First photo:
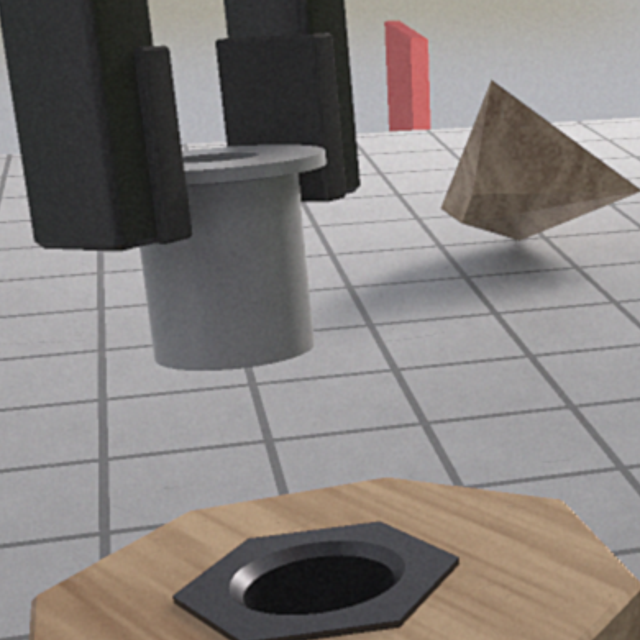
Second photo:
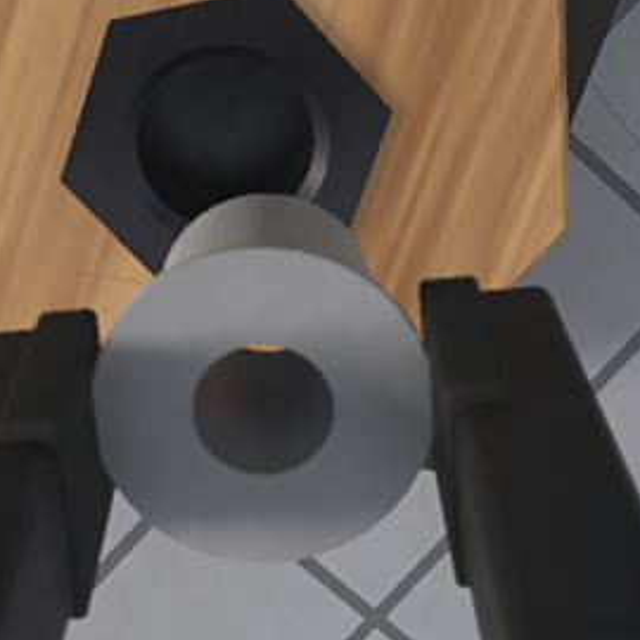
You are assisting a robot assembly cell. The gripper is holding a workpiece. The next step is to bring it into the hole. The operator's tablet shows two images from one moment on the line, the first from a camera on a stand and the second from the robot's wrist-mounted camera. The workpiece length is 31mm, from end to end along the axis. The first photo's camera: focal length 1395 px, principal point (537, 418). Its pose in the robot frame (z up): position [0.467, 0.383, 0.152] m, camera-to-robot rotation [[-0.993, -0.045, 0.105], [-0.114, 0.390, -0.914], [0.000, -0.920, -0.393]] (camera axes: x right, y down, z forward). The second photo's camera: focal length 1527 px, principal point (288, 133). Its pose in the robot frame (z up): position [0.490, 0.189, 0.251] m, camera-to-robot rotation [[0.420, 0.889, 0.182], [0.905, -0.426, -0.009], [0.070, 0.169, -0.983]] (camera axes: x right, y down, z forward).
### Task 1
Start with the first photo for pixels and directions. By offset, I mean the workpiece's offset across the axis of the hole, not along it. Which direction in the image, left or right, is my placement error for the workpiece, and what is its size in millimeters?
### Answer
Left, 8.5 mm
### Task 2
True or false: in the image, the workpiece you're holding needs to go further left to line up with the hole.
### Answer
False
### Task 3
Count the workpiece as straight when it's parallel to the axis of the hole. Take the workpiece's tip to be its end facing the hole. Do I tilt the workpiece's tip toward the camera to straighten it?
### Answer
No.
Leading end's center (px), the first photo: (235, 350)
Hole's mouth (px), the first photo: (317, 575)
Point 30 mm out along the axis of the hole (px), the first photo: (296, 411)
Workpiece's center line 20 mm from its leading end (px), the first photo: (221, 228)
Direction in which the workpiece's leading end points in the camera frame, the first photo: [0.05, 0.96, 0.29]
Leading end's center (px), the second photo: (267, 295)
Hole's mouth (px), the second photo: (225, 146)
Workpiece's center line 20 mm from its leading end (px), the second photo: (264, 364)
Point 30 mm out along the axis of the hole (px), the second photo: (225, 211)
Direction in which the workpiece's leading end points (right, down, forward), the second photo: [0.00, -0.27, 0.96]
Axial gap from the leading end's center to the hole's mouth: 41.2 mm
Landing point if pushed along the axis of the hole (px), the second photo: (260, 191)
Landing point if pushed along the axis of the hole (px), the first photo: (267, 580)
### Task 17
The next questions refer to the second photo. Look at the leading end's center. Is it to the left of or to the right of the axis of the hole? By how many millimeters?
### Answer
4.9 mm right
